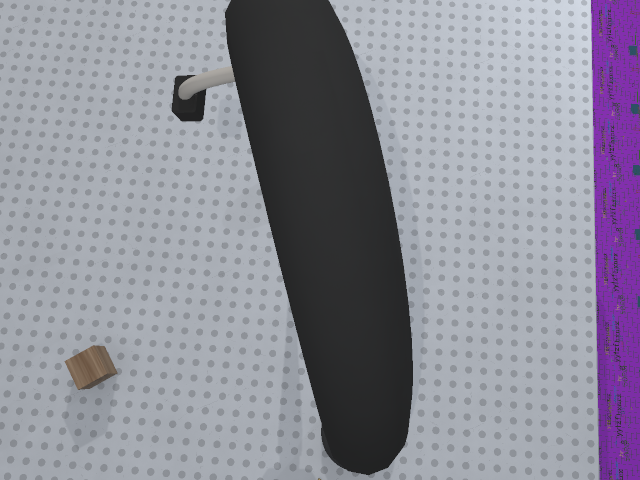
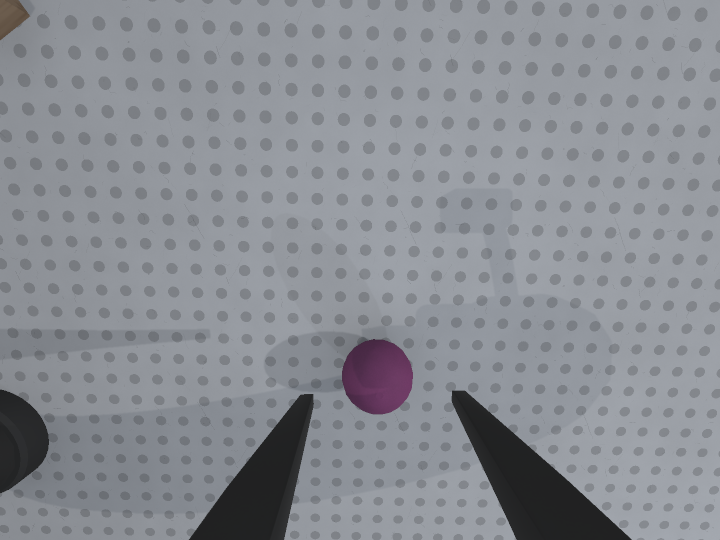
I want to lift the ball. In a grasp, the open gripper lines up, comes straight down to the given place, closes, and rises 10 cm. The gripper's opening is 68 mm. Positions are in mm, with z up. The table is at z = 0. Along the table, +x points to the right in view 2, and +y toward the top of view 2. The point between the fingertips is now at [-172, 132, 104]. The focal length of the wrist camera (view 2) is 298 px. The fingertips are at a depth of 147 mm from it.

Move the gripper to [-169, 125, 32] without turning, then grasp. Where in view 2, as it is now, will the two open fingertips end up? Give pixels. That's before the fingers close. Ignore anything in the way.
[332, 349] and [424, 347]

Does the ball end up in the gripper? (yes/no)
no
